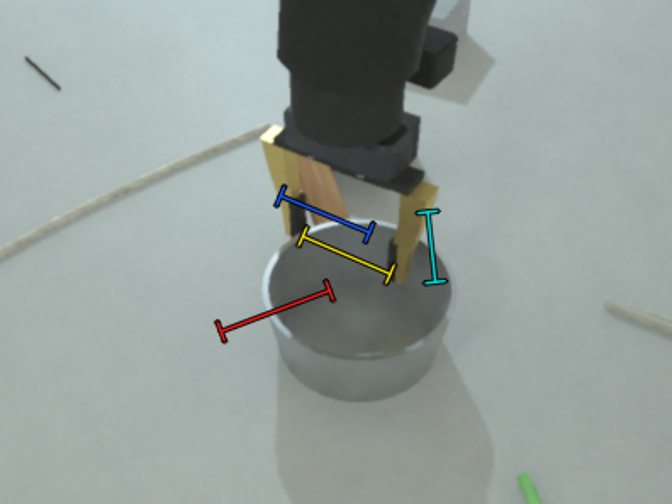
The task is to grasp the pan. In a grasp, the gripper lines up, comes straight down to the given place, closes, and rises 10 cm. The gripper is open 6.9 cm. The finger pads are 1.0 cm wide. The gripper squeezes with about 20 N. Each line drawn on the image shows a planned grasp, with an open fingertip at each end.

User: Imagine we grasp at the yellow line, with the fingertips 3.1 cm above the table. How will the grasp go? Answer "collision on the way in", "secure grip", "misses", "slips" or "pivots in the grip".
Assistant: pivots in the grip
